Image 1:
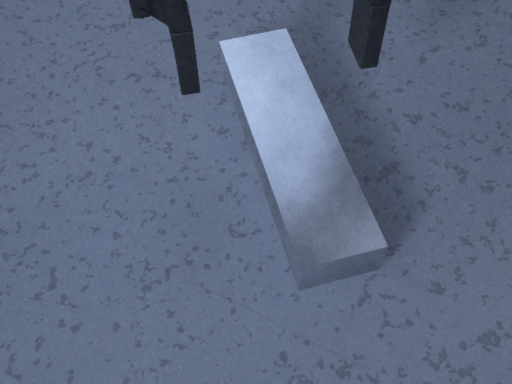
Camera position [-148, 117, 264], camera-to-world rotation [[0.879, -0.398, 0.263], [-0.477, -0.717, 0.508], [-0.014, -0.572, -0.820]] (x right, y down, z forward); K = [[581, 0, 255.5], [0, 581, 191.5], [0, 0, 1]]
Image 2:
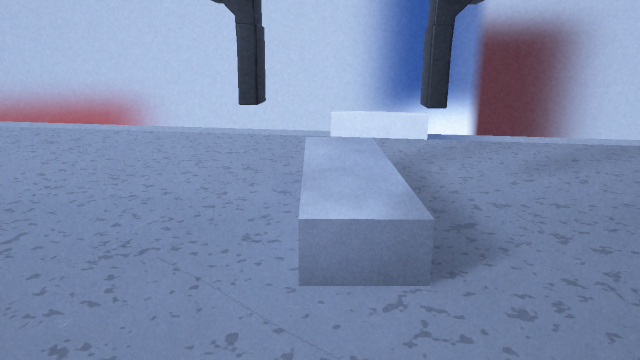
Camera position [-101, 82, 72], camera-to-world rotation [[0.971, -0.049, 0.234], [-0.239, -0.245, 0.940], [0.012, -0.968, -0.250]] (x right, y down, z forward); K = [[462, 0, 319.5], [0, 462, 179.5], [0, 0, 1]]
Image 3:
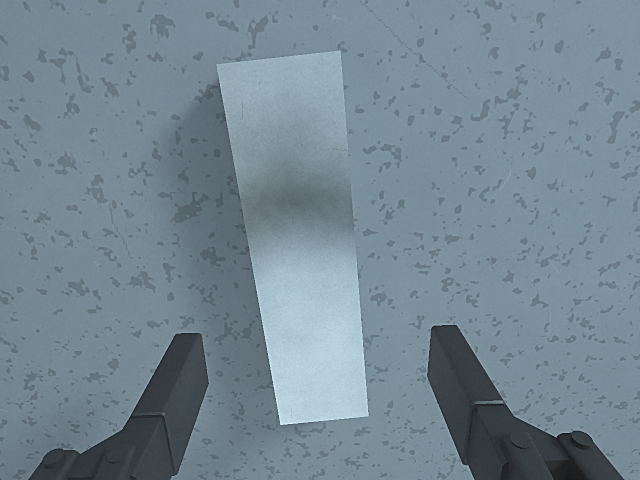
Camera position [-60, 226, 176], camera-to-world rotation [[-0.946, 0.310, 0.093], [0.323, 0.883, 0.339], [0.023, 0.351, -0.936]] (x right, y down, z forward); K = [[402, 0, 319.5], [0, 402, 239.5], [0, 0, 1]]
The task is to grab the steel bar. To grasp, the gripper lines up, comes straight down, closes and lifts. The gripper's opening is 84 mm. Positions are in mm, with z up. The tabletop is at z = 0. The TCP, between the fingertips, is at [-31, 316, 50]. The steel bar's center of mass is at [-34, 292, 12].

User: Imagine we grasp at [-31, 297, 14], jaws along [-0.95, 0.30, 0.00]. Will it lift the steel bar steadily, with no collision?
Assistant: Yes
